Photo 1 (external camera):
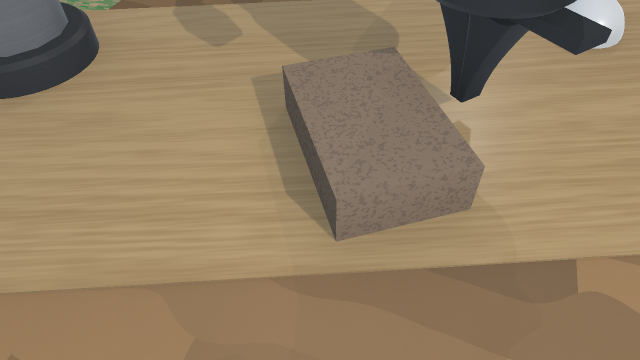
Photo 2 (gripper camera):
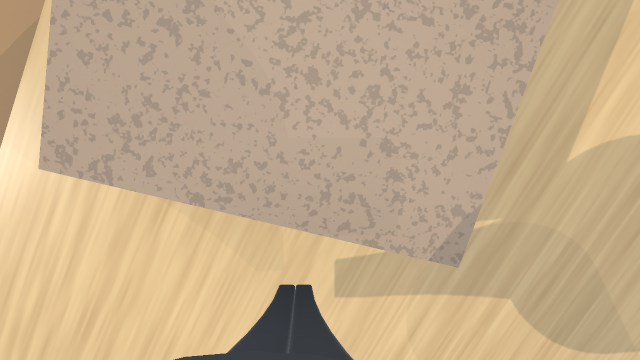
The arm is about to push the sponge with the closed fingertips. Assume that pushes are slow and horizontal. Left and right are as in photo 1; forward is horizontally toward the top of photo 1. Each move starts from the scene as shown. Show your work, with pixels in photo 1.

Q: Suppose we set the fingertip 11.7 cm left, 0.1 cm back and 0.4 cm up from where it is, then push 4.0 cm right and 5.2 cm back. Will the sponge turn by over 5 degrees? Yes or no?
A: Center of mass: (368, 131)
Path: (246, 95) to (322, 161)
Looking along the push, its line passes 3.2 cm right of the center of mass.
Pushing on the right turns it counterclockwise.
Answer: Yes

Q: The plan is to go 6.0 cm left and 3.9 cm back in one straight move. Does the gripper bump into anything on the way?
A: Path of the gripper's tip: (464, 95) to (358, 146)
Height above the table: 1.2 cm to 1.2 cm
After 2.1 cm, a finger hits the sponge at (421, 82).
Answer: Yes

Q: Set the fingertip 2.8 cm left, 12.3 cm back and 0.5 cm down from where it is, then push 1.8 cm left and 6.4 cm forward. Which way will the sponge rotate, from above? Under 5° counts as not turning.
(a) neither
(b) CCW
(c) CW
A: Center of mass: (368, 131)
Path: (460, 313) to (391, 184)
Looking along the push, its line passes 0.1 cm right of the center of mass.
That leaves almost no lever to turn it.
Answer: a

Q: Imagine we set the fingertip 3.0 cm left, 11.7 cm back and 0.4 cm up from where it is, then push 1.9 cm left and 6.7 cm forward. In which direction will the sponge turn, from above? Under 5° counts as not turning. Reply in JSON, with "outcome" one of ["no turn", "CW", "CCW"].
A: Center of mass: (368, 131)
Path: (455, 284) to (384, 155)
The line of the push goes through the center of mass.
That leaves almost no lever to turn it.
Answer: {"outcome": "no turn"}

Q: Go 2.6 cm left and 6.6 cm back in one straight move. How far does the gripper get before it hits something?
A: Path of the gripper's tip: (464, 95) to (437, 186)
Height above the table: 1.2 cm to 1.2 cm
After 3.2 cm, a finger hits the sponge at (438, 105).
Answer: About 3.2 cm

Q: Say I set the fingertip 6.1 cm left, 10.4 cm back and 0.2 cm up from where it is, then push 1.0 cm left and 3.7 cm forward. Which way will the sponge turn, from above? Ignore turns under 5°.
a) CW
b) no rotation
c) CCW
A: Center of mass: (368, 131)
Path: (364, 256) to (334, 185)
Looking along the push, its line passes 2.6 cm left of the center of mass.
Pushing on the left turns it clockwise.
Answer: a
